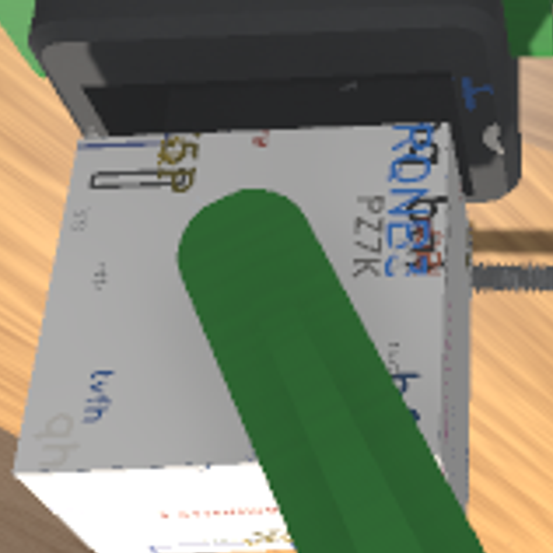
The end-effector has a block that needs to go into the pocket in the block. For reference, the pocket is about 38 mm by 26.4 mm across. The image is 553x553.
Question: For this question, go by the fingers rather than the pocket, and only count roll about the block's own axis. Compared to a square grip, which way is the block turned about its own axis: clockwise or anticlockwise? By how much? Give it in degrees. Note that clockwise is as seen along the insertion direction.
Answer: 0 degrees

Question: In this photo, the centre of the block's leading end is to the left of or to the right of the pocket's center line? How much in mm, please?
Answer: 0.3 mm right

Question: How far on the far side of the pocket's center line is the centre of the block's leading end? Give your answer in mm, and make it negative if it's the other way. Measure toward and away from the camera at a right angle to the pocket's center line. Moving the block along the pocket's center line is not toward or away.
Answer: -0.1

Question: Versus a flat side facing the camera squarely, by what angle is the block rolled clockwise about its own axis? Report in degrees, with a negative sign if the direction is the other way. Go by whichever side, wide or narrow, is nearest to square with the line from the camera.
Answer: -14
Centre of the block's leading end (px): (289, 191)
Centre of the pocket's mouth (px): (291, 144)
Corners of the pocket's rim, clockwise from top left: (80, 86), (450, 71), (474, 195), (151, 209)
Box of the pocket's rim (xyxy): [80, 71, 474, 209]
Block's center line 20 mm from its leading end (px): (271, 365)
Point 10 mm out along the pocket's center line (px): (283, 225)
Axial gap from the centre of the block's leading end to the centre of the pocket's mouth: 6.0 mm
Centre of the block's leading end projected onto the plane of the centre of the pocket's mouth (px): (293, 144)
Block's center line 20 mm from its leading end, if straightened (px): (272, 366)
